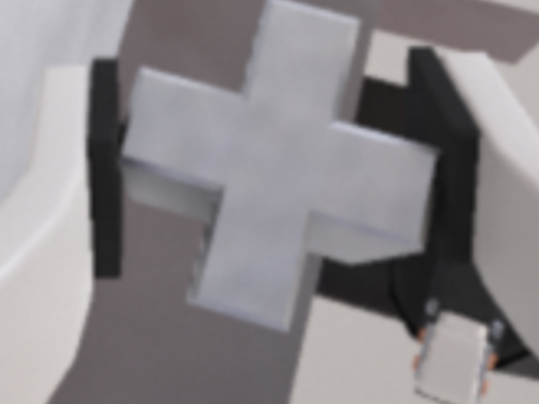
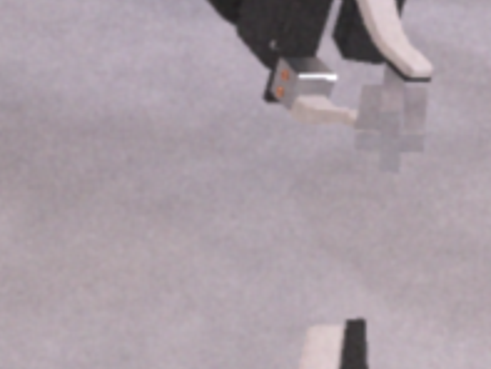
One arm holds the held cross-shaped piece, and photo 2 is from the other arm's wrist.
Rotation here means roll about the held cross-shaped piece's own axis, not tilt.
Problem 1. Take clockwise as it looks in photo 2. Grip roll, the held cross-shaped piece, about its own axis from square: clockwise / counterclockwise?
Counterclockwise

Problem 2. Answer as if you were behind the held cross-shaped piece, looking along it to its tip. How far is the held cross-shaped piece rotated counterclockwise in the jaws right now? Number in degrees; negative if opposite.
-18

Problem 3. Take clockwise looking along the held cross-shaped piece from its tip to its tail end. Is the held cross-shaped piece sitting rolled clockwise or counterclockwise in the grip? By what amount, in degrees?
18° counterclockwise

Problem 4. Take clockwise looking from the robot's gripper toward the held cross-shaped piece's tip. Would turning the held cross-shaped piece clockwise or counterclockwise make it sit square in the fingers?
Counterclockwise
